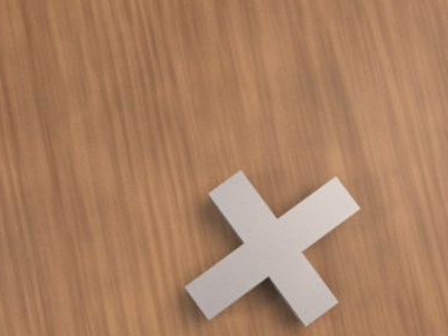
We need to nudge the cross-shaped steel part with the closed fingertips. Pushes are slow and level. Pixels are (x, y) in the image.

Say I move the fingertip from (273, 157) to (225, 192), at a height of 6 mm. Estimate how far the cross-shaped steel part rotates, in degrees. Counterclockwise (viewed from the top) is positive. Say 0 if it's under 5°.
24

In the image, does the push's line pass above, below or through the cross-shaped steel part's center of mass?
Above it

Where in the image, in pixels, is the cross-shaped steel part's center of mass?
(271, 248)
